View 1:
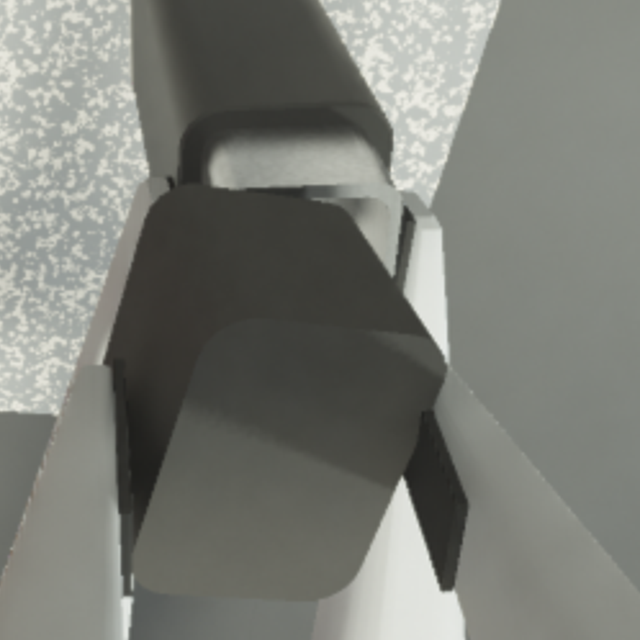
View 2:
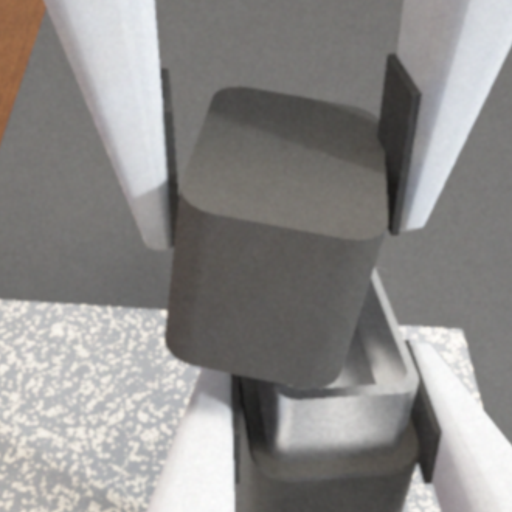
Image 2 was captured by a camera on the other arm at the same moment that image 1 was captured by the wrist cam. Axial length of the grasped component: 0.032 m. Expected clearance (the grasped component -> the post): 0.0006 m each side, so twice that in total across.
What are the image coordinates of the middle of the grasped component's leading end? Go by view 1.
[220, 321]
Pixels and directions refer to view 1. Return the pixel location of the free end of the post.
[303, 296]
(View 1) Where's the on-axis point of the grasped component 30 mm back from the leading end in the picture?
[279, 459]
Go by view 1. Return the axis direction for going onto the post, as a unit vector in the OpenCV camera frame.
[-0.04, -0.49, 0.87]
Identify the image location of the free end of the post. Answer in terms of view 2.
[328, 320]
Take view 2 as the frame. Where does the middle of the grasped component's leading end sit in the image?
[261, 295]
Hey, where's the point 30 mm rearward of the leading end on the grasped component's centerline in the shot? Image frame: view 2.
[289, 163]
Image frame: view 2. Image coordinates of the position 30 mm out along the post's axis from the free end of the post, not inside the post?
[346, 196]
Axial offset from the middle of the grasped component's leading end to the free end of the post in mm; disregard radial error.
7 mm
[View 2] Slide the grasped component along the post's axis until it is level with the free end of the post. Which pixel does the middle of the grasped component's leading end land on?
[259, 320]
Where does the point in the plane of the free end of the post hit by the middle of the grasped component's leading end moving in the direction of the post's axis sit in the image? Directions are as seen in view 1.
[214, 294]
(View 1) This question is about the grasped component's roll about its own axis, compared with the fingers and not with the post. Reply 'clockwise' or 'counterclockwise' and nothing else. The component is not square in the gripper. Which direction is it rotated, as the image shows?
clockwise
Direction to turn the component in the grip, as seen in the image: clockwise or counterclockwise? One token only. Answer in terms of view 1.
counterclockwise
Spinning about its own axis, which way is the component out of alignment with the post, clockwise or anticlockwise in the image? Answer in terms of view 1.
It's out clockwise.
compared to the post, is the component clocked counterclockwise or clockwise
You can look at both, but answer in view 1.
clockwise
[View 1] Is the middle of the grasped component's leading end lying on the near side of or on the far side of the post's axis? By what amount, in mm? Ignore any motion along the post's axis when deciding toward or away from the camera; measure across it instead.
near side, 5 mm
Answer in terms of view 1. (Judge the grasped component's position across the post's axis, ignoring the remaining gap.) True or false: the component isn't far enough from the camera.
True
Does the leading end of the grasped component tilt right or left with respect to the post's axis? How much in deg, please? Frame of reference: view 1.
left, 6 deg
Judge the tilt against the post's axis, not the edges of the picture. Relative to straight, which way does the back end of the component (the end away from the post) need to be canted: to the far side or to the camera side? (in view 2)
Camera side
